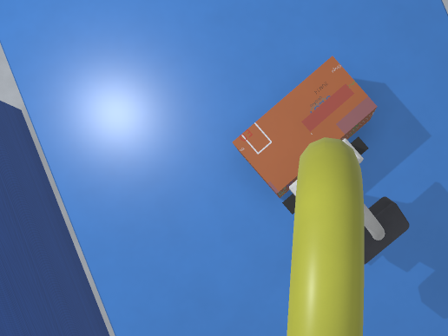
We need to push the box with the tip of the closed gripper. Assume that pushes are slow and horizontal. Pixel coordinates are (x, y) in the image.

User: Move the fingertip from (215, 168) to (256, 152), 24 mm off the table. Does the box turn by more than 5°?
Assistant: No.
